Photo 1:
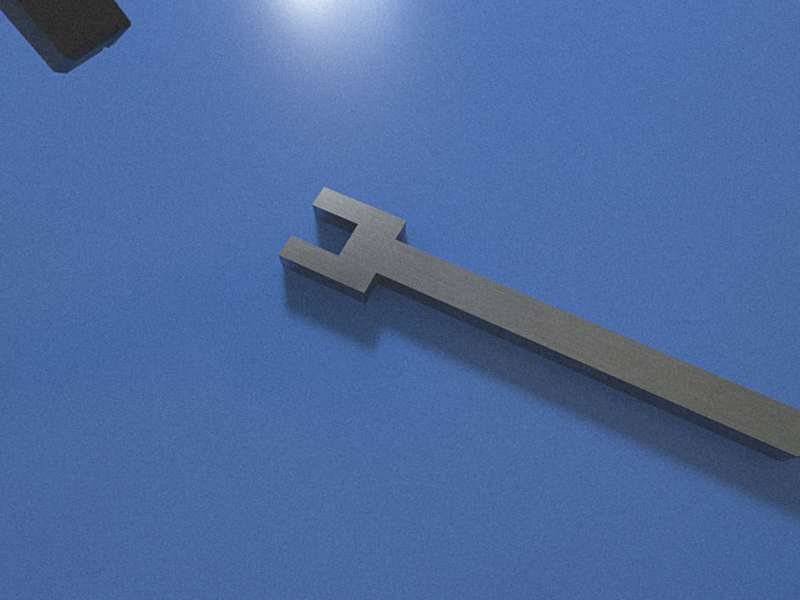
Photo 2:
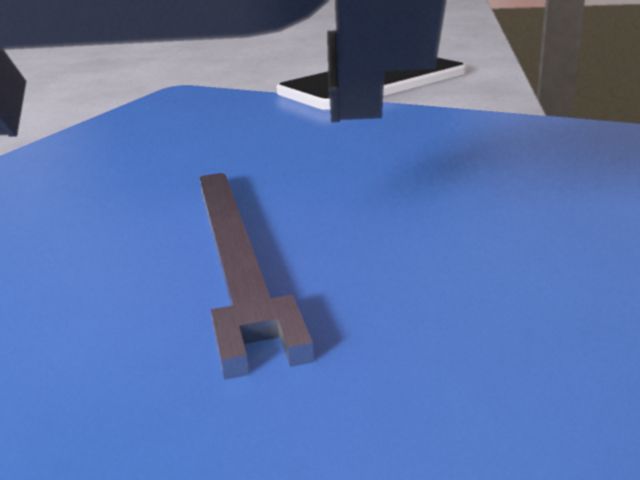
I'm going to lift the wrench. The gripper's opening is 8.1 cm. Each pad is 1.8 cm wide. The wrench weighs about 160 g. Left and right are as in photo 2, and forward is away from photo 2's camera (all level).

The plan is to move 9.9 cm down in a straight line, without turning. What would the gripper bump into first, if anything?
The table
